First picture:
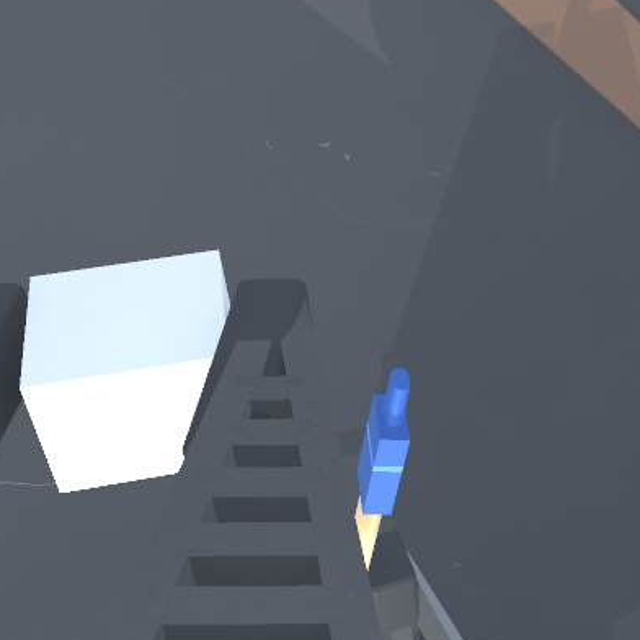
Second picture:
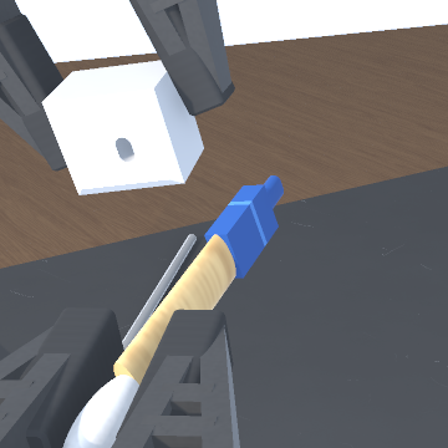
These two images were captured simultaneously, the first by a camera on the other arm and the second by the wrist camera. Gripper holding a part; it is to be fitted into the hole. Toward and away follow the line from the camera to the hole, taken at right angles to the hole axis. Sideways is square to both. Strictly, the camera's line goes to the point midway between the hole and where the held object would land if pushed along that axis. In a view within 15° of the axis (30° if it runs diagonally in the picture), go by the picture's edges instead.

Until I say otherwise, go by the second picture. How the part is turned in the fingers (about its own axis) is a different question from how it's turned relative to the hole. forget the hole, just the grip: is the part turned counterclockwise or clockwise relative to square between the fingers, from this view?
counterclockwise

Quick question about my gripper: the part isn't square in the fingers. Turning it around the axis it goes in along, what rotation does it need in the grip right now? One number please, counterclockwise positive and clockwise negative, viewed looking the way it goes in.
-11°

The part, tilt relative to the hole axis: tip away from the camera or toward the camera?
Toward

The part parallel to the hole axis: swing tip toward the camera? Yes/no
No

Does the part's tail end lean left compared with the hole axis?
Yes

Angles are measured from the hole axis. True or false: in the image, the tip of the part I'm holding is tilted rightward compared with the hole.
True

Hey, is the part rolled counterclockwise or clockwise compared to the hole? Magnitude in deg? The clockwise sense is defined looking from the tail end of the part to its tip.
Counterclockwise, 3°

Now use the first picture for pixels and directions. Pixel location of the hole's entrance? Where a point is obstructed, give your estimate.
(179, 423)

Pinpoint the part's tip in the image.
(400, 378)

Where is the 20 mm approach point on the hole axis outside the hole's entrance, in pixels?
(211, 543)

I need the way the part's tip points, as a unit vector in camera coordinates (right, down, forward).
[0.22, -0.72, -0.66]

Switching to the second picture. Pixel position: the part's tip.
(276, 185)

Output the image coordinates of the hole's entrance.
(125, 150)

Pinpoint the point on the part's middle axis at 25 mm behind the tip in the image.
(209, 276)

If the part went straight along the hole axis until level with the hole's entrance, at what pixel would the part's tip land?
(281, 171)

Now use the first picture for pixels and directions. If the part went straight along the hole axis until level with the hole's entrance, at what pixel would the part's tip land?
(397, 345)

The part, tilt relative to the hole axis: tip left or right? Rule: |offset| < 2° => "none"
Right

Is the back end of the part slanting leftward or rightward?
It slants leftward.
